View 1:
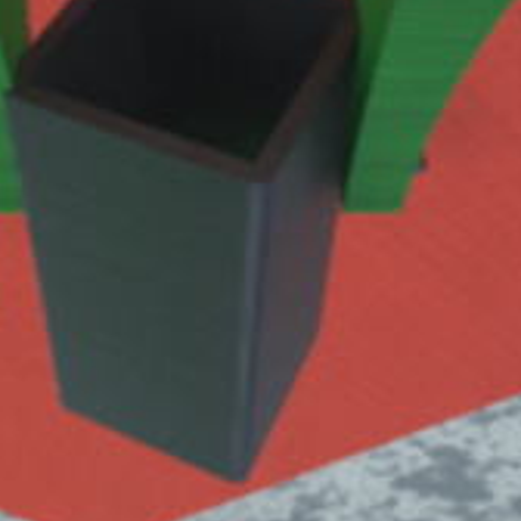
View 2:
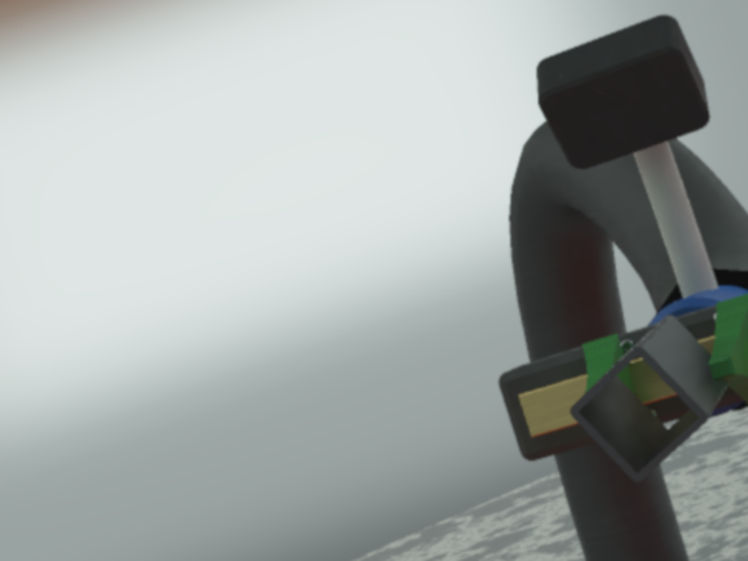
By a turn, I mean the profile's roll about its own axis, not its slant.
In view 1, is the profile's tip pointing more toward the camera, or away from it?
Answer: Away
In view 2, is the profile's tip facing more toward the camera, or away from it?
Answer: Toward
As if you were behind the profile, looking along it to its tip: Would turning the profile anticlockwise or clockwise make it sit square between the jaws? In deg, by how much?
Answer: 26° anticlockwise
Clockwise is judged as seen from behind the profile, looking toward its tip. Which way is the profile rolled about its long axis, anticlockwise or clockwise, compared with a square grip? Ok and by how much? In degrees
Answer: 26° clockwise
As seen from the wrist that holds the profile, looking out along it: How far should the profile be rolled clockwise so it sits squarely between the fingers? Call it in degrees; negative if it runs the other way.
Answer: -26
